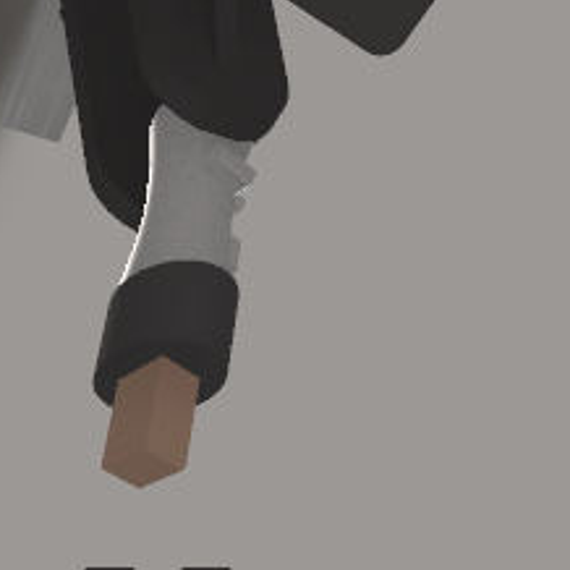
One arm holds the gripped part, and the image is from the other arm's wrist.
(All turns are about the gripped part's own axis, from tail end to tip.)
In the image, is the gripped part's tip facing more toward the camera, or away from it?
Toward

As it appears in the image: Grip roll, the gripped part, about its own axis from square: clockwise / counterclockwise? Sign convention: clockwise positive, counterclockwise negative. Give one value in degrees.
+17

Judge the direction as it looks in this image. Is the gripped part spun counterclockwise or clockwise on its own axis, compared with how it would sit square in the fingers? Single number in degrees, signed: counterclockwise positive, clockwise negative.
-17

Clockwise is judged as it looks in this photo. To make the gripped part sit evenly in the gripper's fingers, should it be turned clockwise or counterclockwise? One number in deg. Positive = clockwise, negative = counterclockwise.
-17

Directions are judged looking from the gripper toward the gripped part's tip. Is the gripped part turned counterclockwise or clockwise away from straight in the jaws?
Counterclockwise
